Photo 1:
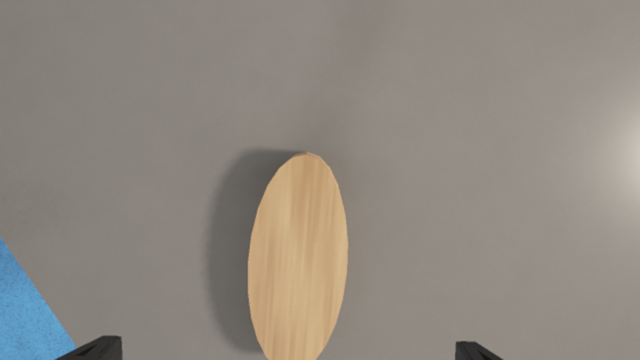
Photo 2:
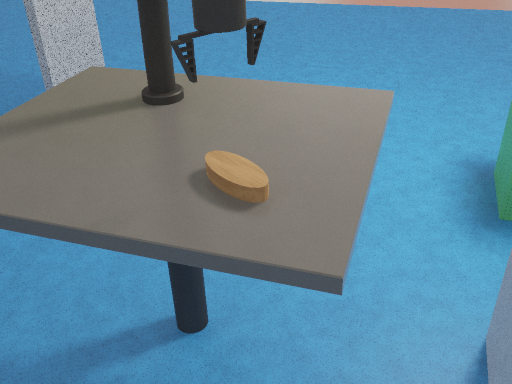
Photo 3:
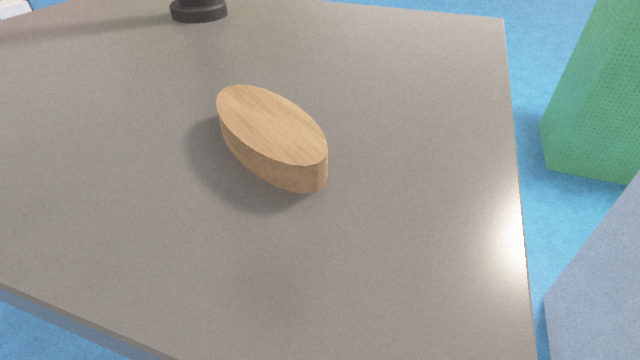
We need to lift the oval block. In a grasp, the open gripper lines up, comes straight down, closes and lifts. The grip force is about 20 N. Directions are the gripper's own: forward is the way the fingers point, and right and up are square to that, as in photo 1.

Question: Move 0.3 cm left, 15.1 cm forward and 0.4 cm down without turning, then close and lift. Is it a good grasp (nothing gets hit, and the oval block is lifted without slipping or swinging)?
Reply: Yes
